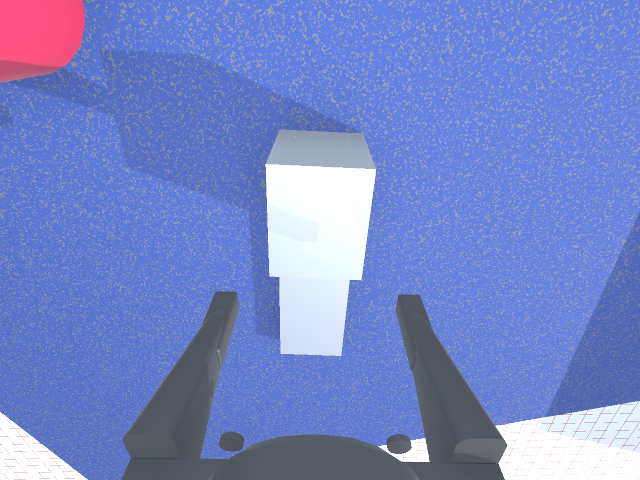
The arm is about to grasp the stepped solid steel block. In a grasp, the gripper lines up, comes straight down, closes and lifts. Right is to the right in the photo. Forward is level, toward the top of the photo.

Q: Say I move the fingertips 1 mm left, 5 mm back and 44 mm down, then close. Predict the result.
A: It's held firmly, and lifts cleanly.

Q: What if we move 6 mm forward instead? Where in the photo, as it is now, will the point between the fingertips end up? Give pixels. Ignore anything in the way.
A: (317, 289)

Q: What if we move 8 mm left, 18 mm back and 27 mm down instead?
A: (301, 293)

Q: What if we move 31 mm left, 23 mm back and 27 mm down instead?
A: (256, 300)

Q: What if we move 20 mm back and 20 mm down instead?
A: (318, 306)

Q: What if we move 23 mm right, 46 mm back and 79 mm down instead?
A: (353, 275)

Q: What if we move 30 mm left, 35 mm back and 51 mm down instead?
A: (266, 288)

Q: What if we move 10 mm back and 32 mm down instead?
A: (318, 274)

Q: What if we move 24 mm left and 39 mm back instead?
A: (265, 368)
